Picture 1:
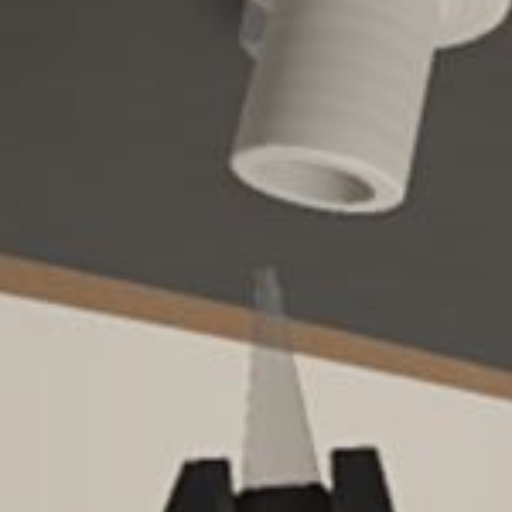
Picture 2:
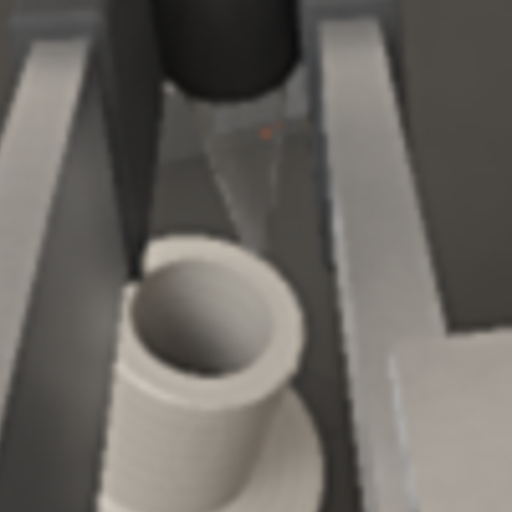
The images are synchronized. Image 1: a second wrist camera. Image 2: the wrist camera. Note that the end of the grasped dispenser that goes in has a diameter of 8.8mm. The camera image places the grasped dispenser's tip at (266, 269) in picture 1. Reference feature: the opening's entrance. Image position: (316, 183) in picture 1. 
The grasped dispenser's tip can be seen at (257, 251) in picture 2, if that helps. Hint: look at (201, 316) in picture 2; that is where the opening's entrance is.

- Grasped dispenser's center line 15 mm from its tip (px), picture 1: (275, 403)
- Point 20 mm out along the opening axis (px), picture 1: (279, 353)
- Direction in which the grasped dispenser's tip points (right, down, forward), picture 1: [-0.08, -1.00, 0.01]
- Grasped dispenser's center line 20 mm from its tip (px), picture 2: (236, 98)
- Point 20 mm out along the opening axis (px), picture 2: (238, 184)
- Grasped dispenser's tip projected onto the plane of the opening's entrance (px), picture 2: (236, 320)
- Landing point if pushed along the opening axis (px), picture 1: (287, 177)
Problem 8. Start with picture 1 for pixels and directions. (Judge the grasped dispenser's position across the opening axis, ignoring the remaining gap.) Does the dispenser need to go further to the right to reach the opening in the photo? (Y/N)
Y
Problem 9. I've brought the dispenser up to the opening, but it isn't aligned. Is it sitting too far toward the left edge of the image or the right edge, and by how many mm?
The left edge, 3.3 mm
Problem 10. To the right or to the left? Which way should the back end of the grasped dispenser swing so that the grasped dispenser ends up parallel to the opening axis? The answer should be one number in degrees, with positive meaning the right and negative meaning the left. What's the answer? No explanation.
-15
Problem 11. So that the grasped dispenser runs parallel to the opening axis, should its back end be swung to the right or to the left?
Left
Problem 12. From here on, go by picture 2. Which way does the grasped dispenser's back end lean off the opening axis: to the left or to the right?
Left
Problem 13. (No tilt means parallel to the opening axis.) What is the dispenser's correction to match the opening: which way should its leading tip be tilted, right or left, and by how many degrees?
Left, 15 degrees
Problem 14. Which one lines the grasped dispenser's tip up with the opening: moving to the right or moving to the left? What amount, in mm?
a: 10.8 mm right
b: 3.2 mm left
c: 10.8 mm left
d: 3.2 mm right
b
